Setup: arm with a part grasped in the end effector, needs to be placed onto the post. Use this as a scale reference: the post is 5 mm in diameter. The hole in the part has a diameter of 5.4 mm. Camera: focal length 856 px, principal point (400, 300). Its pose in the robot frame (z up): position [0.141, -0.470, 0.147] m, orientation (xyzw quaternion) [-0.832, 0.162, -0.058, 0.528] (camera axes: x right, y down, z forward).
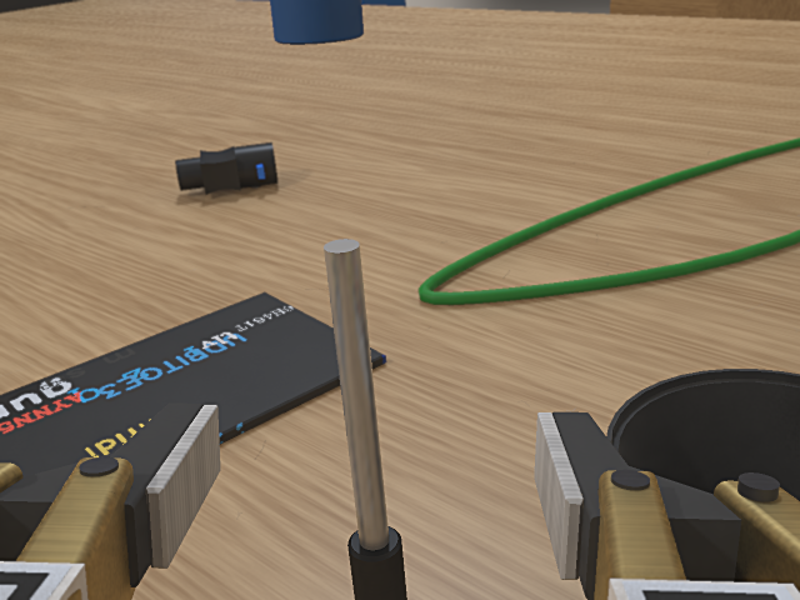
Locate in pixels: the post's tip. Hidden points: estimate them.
(341, 245)
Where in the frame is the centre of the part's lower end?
(319, 38)
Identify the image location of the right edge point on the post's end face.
(359, 243)
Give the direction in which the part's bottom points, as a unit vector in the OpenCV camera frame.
[0.06, 0.91, 0.41]
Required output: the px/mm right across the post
7.2
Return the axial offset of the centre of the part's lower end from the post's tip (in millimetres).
27.2
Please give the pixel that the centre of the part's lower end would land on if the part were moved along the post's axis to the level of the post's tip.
(340, 231)
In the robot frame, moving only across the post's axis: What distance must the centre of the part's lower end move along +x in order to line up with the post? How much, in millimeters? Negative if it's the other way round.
-1.4
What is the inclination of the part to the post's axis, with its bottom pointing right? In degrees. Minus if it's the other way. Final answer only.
-1
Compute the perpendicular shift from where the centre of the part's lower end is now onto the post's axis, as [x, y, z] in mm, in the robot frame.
[-1.4, -5.4, 0.0]
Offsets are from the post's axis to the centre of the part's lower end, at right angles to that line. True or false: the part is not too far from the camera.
False
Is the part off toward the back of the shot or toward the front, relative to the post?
Toward the back
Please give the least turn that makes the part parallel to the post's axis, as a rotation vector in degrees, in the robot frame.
[2, -1, 0]
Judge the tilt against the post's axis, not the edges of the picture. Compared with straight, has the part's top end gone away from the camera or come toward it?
Away
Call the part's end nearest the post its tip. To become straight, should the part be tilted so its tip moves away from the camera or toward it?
It should be tilted so its tip moves away from the camera.
